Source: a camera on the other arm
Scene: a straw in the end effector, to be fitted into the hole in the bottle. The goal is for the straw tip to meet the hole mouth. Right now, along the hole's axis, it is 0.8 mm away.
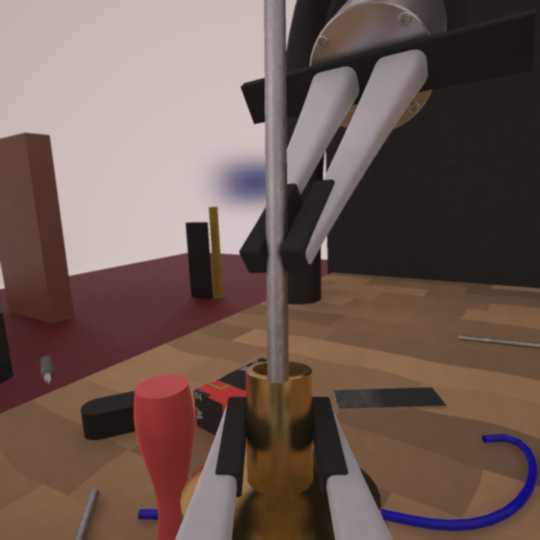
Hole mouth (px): (279, 368)
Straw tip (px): (278, 379)
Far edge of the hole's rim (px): (279, 362)
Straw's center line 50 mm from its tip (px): (276, 178)
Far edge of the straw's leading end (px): (278, 376)
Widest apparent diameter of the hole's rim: 53 px
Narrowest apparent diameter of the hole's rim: 14 px
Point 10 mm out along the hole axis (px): (278, 333)
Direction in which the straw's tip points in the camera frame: [0.01, 1.00, 0.02]
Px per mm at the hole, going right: 3.5
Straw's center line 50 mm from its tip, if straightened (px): (276, 178)
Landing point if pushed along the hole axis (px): (278, 383)

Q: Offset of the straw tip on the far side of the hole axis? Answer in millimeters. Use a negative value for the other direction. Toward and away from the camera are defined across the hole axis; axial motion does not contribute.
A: -13

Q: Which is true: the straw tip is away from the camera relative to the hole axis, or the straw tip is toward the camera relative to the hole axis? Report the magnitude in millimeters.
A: Toward, 13 mm
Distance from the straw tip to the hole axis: 13 mm
